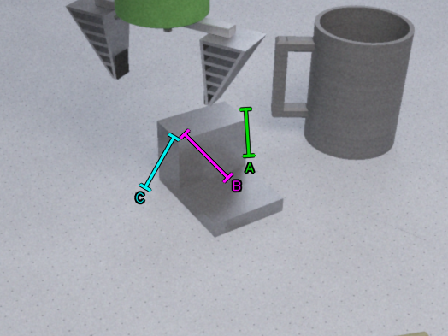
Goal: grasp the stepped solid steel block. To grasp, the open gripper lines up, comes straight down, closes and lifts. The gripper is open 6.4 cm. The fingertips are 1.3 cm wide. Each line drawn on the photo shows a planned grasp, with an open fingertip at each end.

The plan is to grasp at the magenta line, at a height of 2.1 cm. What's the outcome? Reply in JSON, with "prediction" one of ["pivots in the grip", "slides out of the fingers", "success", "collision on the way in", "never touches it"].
{"prediction": "success"}
